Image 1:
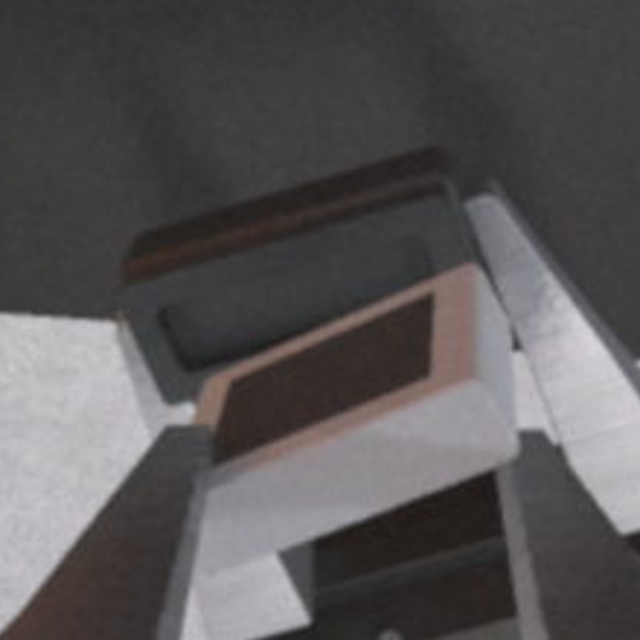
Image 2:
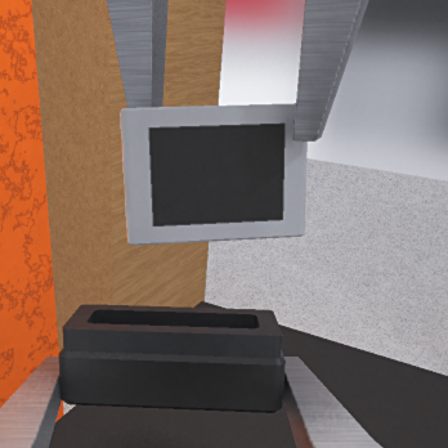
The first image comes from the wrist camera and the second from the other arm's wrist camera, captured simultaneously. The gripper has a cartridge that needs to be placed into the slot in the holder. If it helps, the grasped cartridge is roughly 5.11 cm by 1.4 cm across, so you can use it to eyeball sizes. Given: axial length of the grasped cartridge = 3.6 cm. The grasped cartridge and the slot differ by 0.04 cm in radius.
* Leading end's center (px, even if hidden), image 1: [353, 355]
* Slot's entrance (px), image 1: [298, 306]
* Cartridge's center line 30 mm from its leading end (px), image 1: [336, 460]
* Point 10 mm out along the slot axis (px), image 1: [294, 331]
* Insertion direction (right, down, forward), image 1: [0.04, -0.44, 0.90]
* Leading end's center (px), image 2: [214, 237]
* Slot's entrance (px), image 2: [173, 318]
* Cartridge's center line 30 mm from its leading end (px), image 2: [212, 130]
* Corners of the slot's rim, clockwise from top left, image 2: [95, 309], [256, 314], [260, 329], [85, 323]
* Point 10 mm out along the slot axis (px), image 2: [174, 287]
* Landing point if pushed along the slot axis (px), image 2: [211, 319]
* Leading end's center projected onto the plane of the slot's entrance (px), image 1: [358, 288]

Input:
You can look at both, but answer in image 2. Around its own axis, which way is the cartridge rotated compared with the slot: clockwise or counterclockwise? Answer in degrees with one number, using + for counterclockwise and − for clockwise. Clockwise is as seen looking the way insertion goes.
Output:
10.2

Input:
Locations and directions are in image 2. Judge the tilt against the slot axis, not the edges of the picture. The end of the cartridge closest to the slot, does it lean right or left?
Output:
It leans right.

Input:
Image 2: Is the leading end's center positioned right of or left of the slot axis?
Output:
Right

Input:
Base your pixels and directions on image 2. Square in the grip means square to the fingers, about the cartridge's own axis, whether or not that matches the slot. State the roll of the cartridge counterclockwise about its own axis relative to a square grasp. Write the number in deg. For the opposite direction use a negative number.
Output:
29.1
